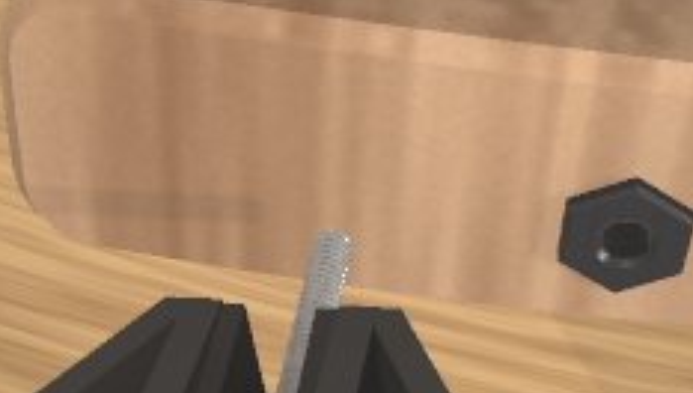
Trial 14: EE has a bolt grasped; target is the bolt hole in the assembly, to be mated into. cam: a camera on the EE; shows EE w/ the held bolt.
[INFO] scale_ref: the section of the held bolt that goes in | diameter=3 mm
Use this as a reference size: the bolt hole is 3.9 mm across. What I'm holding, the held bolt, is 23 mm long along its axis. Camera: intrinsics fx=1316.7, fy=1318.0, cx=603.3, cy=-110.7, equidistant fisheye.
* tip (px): [333, 243]
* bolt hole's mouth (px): [625, 244]
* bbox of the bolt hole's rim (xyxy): [600, 225, 651, 263]
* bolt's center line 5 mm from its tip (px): [322, 288]
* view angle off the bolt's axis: 43°
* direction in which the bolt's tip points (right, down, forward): [-0.01, -0.44, 0.90]
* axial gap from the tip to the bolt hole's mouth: 2.3 mm
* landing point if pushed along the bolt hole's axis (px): [338, 223]
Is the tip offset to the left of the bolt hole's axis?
yes
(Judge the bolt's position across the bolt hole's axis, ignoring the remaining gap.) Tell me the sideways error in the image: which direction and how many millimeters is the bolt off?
Left, 22.0 mm
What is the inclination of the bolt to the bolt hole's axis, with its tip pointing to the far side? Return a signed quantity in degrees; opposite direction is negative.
0
